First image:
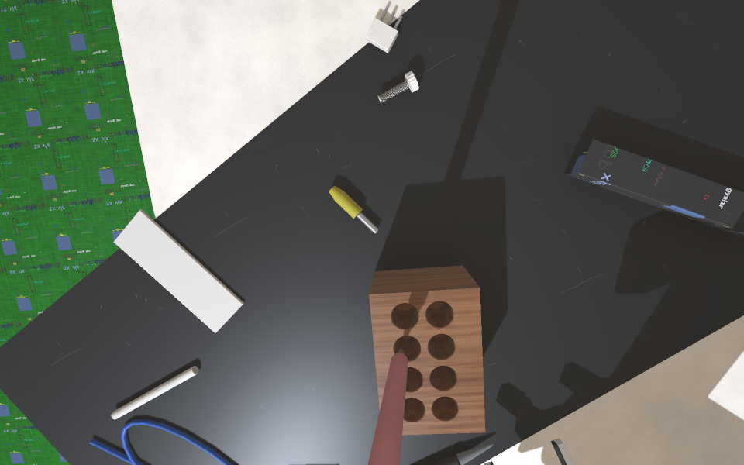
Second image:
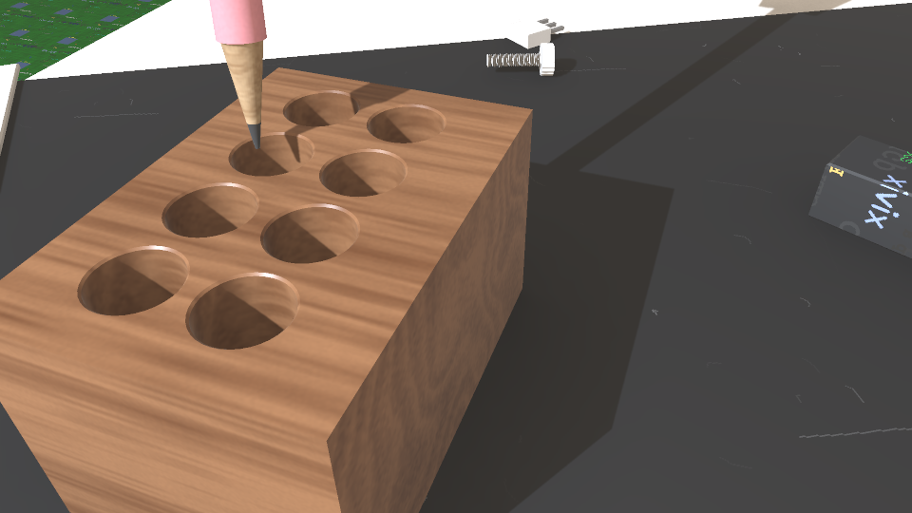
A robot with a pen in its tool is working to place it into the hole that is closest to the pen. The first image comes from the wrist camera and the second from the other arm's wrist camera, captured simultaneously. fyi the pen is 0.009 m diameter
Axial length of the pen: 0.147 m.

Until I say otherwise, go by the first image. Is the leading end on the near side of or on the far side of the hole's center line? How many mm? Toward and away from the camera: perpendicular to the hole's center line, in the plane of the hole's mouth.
0 mm
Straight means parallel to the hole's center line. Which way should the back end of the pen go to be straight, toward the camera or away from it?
Away from the camera, by 9.2°.
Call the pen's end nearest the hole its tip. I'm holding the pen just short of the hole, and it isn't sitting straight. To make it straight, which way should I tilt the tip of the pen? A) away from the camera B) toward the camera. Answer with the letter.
B
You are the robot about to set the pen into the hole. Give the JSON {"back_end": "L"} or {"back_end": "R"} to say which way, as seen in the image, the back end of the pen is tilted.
{"back_end": "L"}
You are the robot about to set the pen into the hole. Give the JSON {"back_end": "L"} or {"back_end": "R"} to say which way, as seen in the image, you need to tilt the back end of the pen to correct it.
{"back_end": "R"}
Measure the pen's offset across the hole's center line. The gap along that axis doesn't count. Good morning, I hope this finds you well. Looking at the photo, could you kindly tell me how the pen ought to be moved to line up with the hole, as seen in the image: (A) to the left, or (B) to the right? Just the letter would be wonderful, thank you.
B
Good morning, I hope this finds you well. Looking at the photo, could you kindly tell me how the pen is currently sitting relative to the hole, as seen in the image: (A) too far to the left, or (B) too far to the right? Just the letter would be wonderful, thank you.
A
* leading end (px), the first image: (401,348)
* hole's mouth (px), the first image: (407,348)
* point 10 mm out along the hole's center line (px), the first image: (408,357)
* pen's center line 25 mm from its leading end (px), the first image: (399,364)
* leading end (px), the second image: (257,148)
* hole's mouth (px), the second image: (272,153)
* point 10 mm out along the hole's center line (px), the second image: (262,106)
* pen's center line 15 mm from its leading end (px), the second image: (246,72)
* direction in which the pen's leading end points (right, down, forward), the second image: [0.00, 0.87, 0.49]
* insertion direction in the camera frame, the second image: [0.01, 0.78, 0.63]
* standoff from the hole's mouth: 0 mm
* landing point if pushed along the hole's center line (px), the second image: (257,149)
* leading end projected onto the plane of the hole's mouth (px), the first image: (401,348)
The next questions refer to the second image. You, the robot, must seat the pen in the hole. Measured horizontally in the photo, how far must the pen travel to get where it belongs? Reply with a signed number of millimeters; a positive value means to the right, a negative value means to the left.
+3 mm
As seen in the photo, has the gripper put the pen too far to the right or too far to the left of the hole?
It has put it too far to the left.
